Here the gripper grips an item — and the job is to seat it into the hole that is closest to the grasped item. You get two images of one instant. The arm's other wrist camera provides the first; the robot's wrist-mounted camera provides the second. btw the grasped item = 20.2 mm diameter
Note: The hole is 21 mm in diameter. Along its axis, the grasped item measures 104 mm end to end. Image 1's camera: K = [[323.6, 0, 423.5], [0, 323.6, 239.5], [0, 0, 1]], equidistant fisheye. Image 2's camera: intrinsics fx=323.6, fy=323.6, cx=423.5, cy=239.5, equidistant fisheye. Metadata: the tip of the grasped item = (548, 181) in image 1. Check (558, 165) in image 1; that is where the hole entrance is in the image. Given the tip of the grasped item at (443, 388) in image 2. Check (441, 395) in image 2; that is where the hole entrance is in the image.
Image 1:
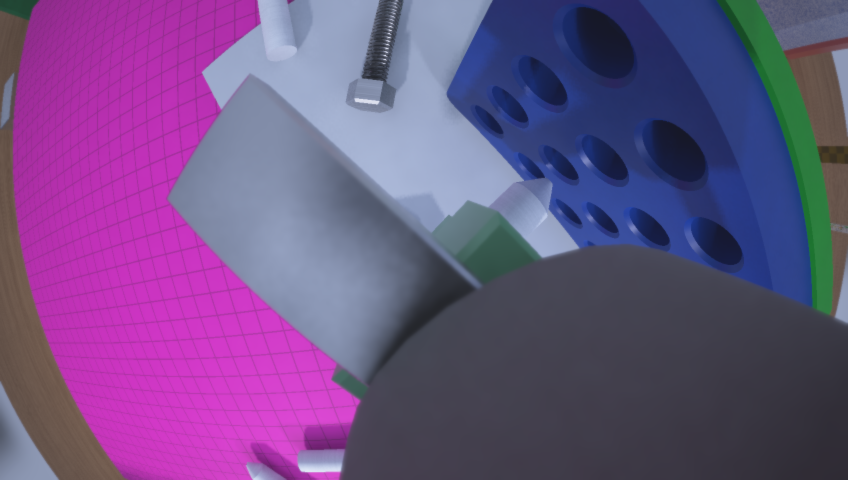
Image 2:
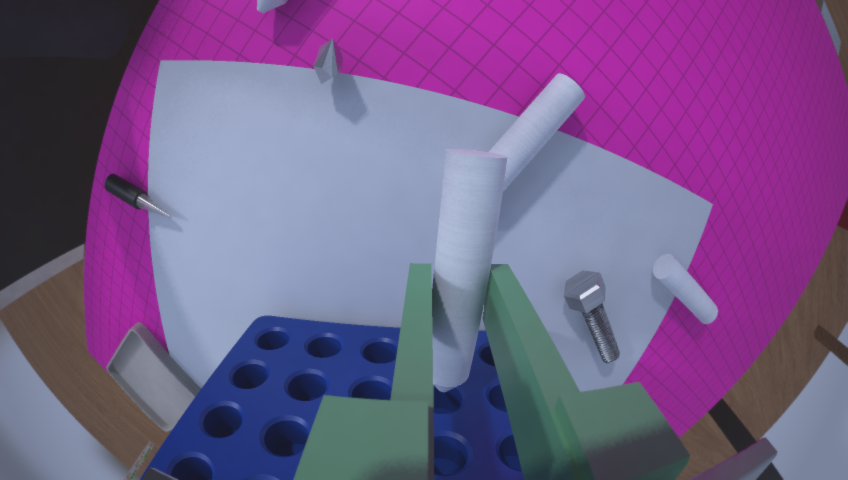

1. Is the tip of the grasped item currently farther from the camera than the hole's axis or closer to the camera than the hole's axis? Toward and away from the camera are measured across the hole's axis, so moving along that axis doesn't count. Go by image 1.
closer

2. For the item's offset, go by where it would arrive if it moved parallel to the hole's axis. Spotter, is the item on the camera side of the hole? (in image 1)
Yes

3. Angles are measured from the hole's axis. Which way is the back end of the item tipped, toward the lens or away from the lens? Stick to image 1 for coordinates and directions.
Toward the lens
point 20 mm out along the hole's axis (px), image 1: (529, 195)
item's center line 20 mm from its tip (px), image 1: (516, 213)
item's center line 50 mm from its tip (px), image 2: (457, 299)
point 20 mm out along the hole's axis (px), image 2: (444, 366)
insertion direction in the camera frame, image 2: [-0.04, 0.94, 0.33]
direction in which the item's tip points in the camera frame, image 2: [-0.08, 0.93, 0.36]
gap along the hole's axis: 10.8 mm
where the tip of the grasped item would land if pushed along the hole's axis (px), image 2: (441, 403)
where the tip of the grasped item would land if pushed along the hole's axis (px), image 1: (564, 165)
